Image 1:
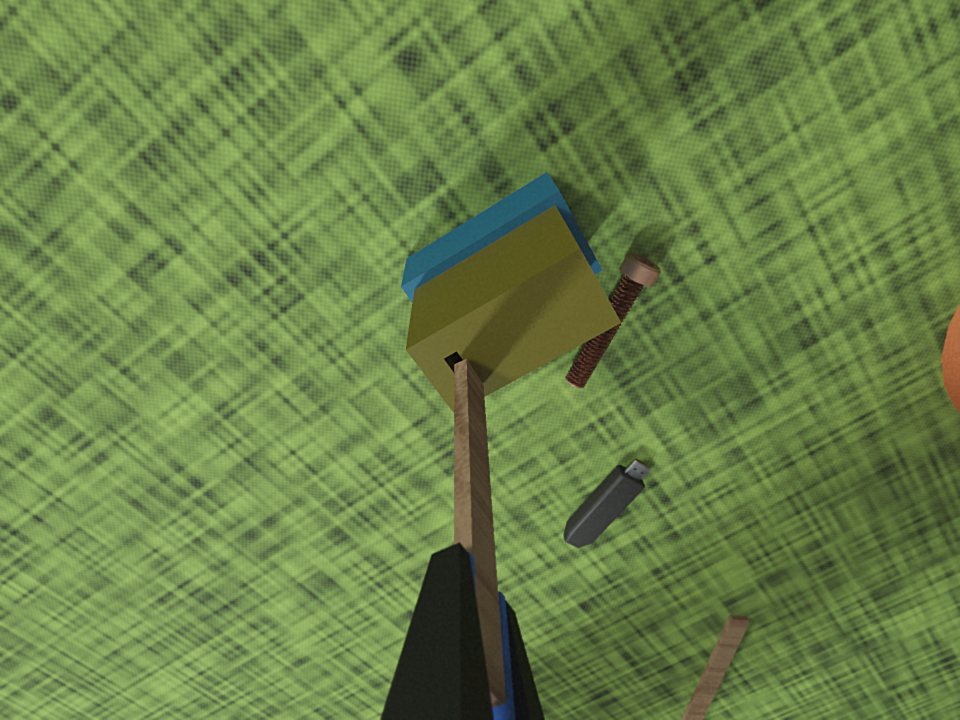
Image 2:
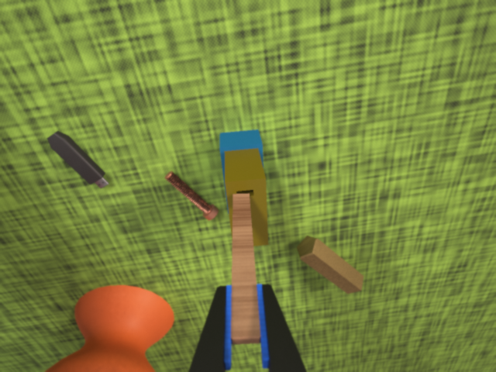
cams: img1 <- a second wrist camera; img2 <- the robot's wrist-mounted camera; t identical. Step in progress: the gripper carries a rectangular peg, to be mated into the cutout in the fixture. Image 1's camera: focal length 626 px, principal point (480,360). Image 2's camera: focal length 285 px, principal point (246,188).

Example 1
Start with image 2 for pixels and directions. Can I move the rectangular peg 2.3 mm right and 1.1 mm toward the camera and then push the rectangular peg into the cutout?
Not yet. Roll the rectangular peg 3° counterclockwise, as seen from its rear end. Then make that move, and guide it straight in.
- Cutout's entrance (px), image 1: (460,368)
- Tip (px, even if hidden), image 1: (469,374)
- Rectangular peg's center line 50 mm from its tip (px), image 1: (474,523)
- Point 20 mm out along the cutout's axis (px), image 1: (461,413)
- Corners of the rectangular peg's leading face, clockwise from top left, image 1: (456,364), (465,359), (481,383), (472,387)
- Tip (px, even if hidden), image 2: (241,196)
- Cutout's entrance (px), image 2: (245,193)
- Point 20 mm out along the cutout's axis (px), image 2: (247,216)
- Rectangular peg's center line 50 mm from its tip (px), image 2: (243,264)
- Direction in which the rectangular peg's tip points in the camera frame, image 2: [-0.03, -0.51, 0.86]
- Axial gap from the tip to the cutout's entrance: 0.3 mm
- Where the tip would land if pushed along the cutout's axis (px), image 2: (241,195)
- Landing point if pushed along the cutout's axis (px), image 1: (469,373)
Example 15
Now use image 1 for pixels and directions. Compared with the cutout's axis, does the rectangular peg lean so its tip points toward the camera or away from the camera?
Toward
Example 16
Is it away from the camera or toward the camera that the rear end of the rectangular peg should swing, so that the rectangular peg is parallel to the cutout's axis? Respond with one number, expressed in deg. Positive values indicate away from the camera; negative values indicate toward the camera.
-2
